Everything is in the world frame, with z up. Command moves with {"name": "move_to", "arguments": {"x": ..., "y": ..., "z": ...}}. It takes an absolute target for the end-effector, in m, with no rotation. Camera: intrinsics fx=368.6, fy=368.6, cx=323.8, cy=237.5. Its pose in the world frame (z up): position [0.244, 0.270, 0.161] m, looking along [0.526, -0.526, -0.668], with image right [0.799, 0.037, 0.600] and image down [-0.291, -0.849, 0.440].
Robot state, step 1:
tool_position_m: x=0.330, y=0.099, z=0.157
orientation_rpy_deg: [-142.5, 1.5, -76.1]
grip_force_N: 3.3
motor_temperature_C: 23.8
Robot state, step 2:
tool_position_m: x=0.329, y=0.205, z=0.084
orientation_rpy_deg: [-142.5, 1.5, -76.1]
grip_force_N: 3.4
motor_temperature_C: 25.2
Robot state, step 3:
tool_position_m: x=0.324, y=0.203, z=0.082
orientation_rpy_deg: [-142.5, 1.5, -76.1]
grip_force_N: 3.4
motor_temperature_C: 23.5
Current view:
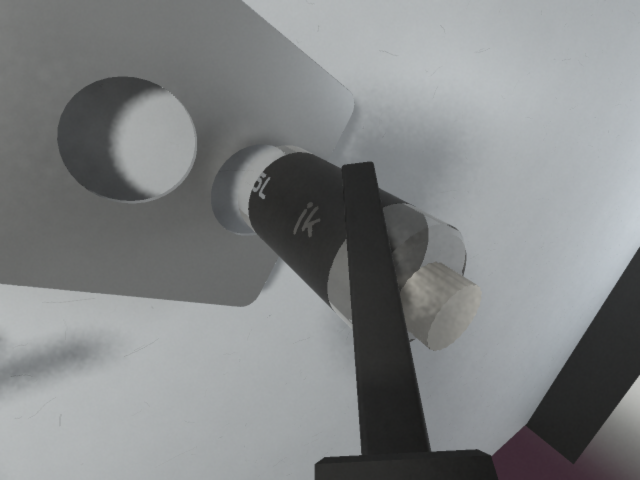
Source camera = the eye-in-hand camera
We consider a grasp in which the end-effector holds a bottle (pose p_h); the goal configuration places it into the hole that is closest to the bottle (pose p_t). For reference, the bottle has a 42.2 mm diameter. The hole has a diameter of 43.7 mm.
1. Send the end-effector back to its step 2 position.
{"name": "move_to", "arguments": {"x": 0.329, "y": 0.205, "z": 0.084}}

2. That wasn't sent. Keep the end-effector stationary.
{"name": "move_to", "arguments": {"x": 0.324, "y": 0.203, "z": 0.082}}

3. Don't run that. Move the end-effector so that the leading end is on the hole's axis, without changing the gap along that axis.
{"name": "move_to", "arguments": {"x": 0.316, "y": 0.202, "z": 0.082}}
